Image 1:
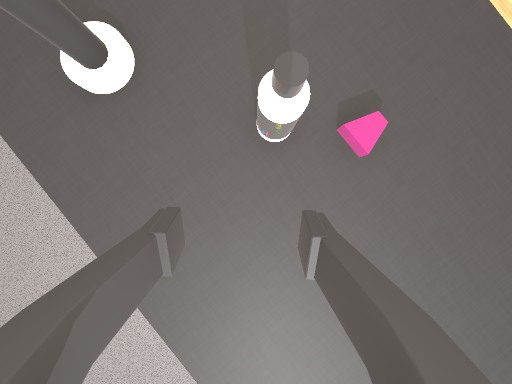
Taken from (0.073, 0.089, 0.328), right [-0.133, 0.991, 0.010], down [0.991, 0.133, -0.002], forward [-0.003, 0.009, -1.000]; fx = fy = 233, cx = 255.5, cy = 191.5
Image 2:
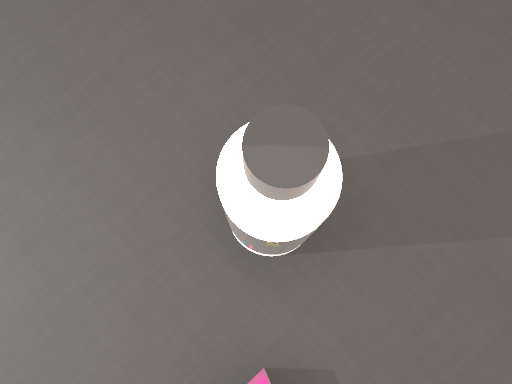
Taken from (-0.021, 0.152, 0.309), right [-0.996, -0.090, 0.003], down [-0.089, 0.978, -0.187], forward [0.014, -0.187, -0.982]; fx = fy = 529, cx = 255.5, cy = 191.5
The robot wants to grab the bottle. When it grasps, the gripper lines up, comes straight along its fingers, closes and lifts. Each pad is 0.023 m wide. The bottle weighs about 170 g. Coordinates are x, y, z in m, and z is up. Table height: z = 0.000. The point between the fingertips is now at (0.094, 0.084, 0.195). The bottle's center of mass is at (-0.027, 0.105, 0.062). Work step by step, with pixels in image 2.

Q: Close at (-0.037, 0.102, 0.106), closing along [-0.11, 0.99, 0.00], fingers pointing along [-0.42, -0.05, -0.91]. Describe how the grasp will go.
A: Open fingertips: (303, 88) and (310, 251)
Their height above the table: 0.106 m
Way in: clear.
The fingers overlap it by 0.046 m from their tips.
Width at the pads: 0.050 m
Once gripped, the pads press on it about 5° from head-on.
Weight: about 170 g
Center of mass: (275, 193)
The pads can hold that.
Answer: It's held firmly, and lifts cleanly.
